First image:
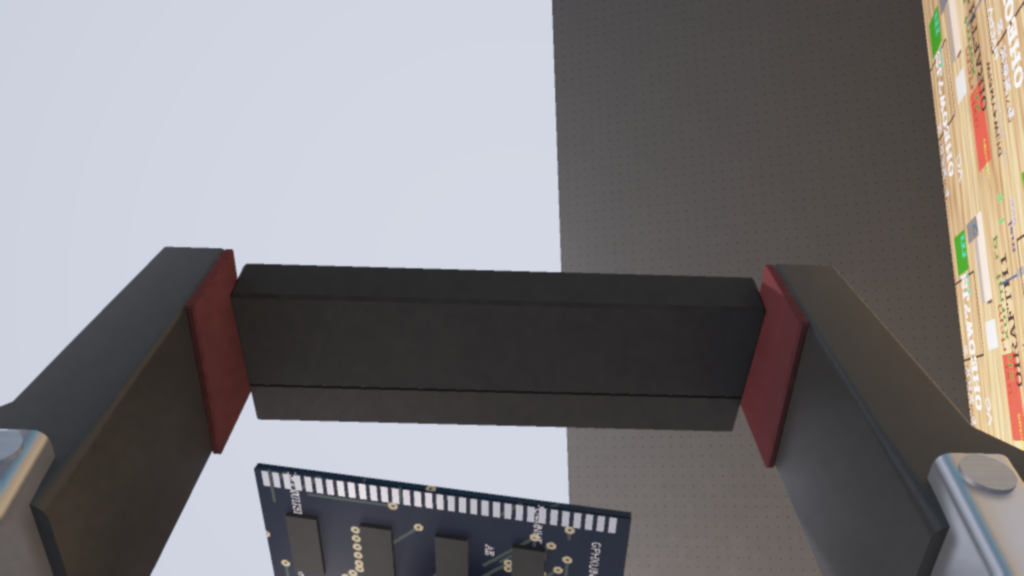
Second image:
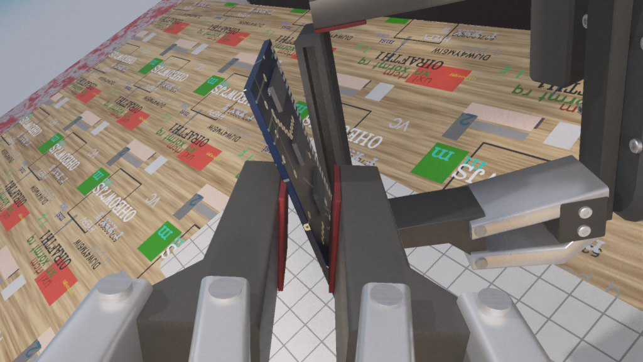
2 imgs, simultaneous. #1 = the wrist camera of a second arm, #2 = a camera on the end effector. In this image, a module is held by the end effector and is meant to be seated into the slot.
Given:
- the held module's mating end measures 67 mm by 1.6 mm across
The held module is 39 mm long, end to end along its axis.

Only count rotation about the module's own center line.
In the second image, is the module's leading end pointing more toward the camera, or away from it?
Away
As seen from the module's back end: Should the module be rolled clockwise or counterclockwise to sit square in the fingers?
Clockwise
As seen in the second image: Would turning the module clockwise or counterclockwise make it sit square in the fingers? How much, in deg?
Clockwise, 22°
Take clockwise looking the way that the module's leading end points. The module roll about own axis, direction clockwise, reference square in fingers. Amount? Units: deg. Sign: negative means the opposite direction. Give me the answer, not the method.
-22
